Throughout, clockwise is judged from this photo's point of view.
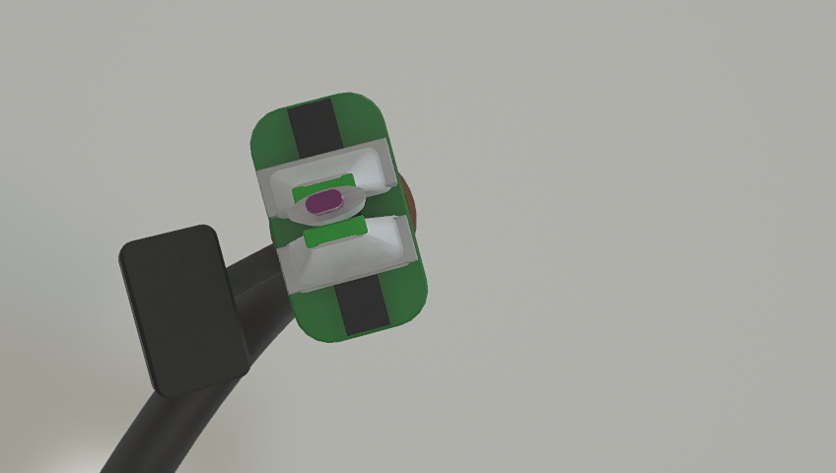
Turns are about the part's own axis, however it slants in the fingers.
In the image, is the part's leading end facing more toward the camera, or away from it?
toward
